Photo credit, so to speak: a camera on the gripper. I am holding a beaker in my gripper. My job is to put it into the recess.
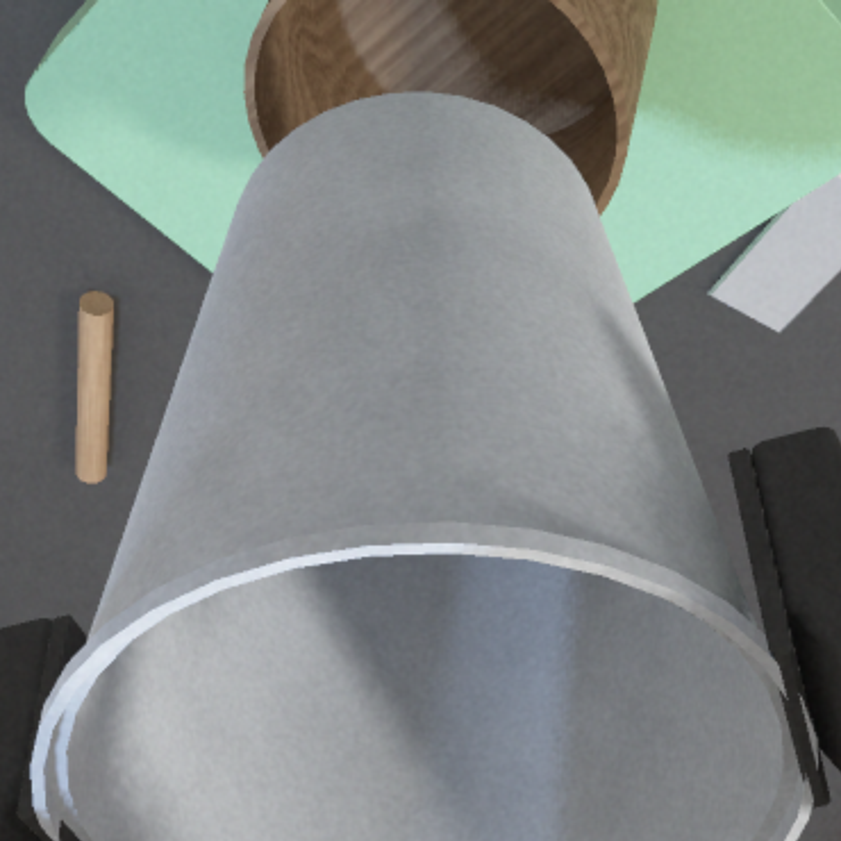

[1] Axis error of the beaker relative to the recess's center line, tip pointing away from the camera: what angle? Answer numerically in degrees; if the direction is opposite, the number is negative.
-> 8
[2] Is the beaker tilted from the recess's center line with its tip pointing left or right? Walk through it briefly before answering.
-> Tip at (416, 261)
50 mm back along its center line: (423, 580)
If it were straight, that would be at (308, 598)
The difference has a component of 101.2 px right
At about 10.58 px/mm, that's 101.2 / 10.58 = 9.6 mm
Its back end leans asin(9.6 / 50) = 11° that way, so its tip points left
So: Left
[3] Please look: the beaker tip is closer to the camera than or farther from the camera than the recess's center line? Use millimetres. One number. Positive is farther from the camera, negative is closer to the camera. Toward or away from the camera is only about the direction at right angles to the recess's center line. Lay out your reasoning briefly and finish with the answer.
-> Tip at (416, 261), recess at (433, 124)
Gap along the axis ≈ 34.3 mm
Pushed straight in, it lands at (472, 88)
Its miss has a component of 47.4 px closer to the camera
Scale that way ≈ 6.52 px/mm
Offset = 47.4 / 6.52 = 7.3 mm
So: -7.3
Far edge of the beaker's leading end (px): (374, 399)
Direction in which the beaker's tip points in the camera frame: [-0.03, -0.75, 0.66]
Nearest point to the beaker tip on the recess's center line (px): (375, 296)
